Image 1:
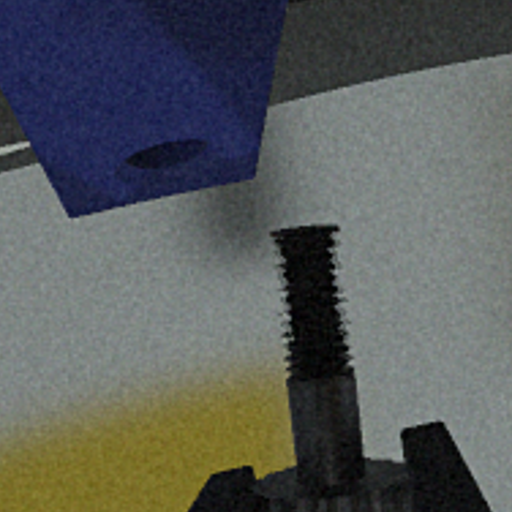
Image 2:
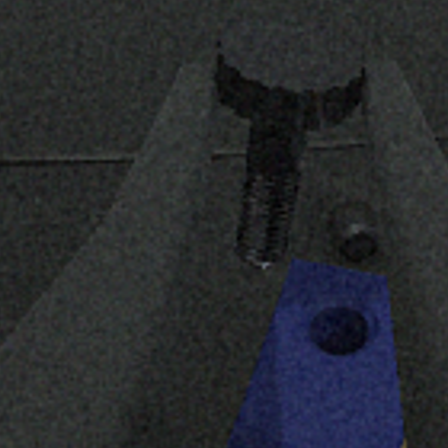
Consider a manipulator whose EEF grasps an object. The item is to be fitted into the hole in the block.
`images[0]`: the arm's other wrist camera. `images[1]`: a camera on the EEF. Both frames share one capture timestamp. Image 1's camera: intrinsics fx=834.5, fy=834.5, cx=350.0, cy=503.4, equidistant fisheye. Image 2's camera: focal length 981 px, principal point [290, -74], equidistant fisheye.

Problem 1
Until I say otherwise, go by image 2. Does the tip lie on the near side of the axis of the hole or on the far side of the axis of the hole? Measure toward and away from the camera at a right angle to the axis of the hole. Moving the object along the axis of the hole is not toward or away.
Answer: far side

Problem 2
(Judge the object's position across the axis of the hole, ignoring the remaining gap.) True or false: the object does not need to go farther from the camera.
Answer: True

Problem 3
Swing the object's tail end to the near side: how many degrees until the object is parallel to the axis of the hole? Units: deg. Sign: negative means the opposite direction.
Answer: 10

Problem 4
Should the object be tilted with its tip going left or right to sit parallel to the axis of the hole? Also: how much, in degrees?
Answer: right, 8°

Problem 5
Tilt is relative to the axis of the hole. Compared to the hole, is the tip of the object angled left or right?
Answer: Left.
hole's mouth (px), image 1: [169, 163]
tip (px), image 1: [304, 228]
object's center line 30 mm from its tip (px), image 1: [328, 442]
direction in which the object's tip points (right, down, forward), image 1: [-0.10, -0.96, -0.26]
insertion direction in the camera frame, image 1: [-0.23, -0.97, -0.07]
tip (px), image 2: [259, 250]
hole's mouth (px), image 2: [339, 325]
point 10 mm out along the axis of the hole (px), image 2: [341, 294]
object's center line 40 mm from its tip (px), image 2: [289, 63]
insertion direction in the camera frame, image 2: [0.00, 0.84, 0.54]
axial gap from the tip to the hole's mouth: 11 mm
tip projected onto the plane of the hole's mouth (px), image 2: [261, 287]
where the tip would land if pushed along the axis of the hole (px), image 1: [286, 153]
